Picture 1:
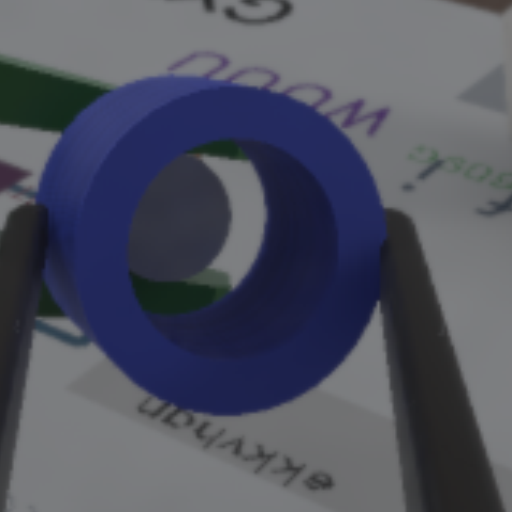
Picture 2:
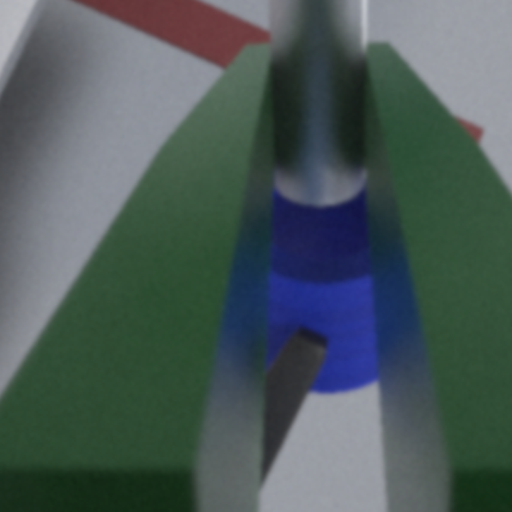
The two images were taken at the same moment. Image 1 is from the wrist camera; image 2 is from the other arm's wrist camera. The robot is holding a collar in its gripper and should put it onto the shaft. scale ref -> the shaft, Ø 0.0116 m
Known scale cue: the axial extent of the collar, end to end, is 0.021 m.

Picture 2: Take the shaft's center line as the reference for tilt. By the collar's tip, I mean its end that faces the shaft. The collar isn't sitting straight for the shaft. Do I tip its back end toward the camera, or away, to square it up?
Toward
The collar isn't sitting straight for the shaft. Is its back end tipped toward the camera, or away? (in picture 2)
Away
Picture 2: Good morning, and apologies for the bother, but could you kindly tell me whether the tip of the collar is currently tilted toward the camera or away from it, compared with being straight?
Toward
